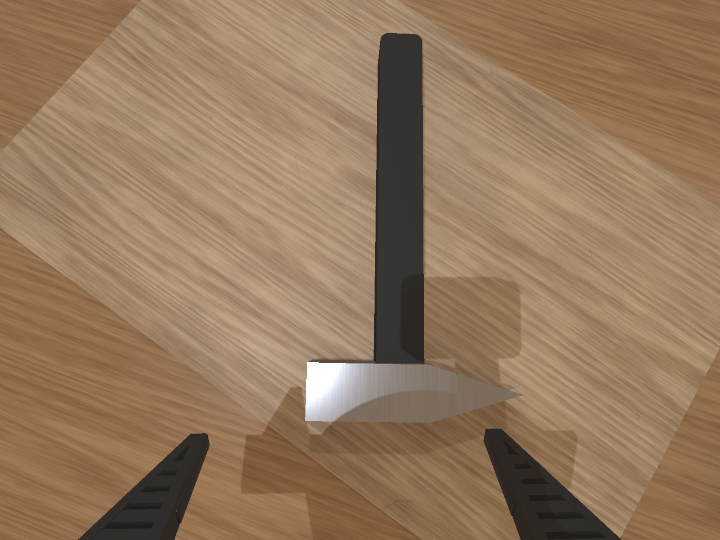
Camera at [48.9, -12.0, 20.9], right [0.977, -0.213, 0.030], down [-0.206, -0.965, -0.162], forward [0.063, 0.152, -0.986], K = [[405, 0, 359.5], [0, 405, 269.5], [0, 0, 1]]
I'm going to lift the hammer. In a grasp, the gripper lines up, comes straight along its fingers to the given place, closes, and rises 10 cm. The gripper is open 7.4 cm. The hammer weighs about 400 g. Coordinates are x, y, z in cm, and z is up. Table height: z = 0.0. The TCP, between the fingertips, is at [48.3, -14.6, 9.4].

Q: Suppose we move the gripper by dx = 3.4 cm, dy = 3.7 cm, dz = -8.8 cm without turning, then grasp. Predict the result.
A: It's held firmly, and lifts cleanly.

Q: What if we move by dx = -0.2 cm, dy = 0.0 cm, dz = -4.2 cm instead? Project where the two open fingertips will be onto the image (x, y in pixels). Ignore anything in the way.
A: [241, 412] and [441, 409]

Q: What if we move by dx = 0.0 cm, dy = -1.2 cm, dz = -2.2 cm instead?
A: [238, 458] and [470, 454]
